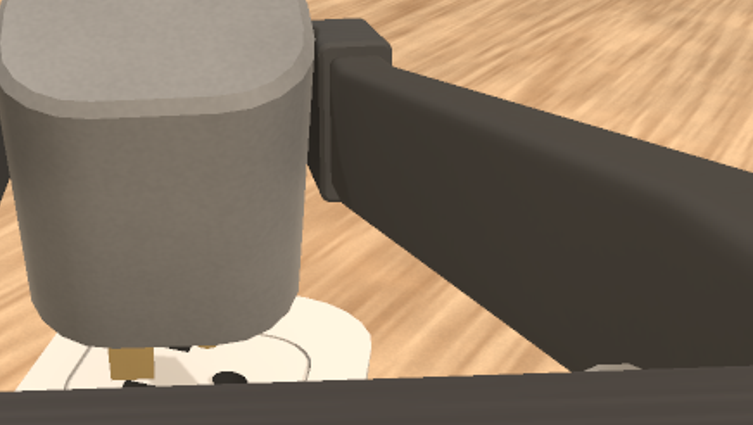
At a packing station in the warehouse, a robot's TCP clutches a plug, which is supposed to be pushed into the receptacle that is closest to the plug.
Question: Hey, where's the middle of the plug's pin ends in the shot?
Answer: (167, 338)
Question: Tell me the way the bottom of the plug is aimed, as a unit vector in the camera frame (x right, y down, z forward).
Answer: [0.06, 0.76, 0.64]
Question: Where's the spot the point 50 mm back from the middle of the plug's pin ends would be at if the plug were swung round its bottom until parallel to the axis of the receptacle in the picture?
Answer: (189, 11)
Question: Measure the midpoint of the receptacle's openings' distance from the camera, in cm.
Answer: 17.7 cm
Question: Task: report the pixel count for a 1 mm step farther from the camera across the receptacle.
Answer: 3.6
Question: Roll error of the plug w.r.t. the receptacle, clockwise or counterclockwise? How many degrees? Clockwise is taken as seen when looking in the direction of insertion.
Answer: Counterclockwise, 17.2°
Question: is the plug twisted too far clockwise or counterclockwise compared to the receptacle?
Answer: counterclockwise
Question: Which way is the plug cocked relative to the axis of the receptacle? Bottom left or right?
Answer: Right
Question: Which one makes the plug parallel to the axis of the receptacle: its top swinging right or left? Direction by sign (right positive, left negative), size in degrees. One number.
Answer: 3.9
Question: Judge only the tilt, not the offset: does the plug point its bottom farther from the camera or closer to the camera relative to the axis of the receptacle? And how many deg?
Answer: Farther, 24.4°
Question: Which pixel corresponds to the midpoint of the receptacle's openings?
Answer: (191, 372)
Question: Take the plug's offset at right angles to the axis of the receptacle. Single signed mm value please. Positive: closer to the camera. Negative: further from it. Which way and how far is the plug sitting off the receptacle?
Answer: -0.9
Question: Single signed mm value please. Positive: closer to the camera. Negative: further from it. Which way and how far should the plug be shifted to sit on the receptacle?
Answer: 0.9
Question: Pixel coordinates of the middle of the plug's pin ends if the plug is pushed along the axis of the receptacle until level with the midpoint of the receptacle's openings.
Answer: (165, 366)
